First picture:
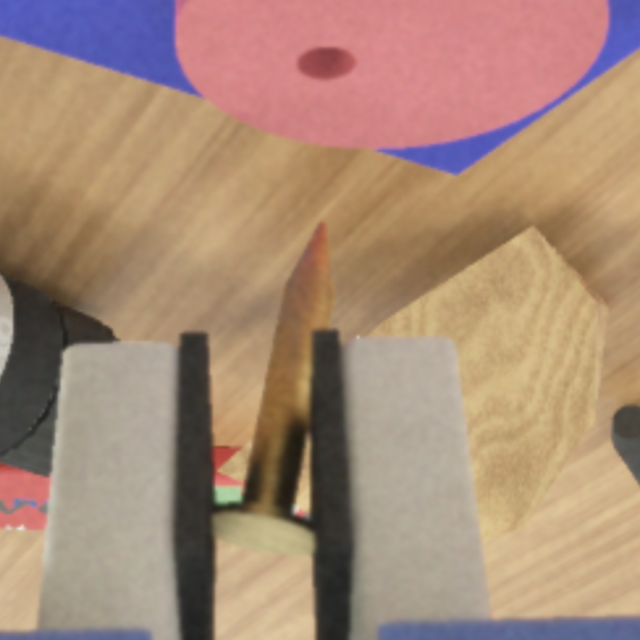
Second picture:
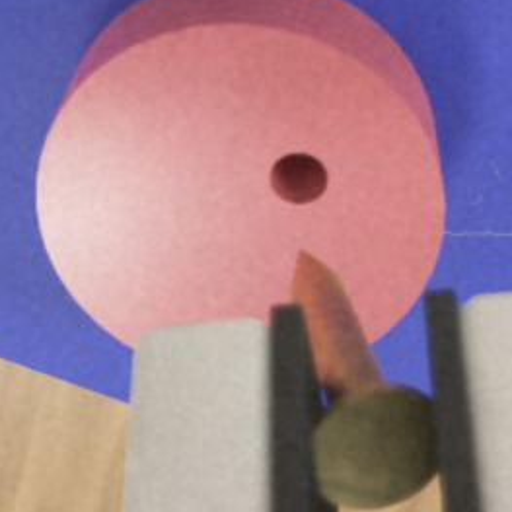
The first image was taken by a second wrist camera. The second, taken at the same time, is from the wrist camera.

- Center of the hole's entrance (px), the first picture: (326,63)
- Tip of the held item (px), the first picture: (322,223)
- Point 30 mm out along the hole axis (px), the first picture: (338,348)
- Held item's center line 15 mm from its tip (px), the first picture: (293,372)
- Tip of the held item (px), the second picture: (302,253)
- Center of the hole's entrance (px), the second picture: (298,178)
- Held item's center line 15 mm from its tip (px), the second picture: (336,341)
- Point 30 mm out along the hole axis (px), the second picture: (288,348)
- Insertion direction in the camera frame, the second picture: [-0.07, -0.53, 0.84]
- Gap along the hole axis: 17.0 mm
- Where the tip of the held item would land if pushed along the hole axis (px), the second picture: (306,167)
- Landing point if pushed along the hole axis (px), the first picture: (316,70)
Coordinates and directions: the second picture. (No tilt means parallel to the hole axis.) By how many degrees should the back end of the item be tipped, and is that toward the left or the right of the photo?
12°, toward the left.
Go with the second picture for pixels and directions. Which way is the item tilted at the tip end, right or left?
Left
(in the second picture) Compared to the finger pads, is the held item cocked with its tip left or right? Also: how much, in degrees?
12 deg left
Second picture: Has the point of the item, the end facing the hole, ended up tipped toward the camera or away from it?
Away from it
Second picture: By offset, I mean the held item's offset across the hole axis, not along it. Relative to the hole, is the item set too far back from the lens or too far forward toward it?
Too far forward toward the lens, 1.3 mm.
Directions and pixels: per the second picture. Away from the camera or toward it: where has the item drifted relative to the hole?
Toward it
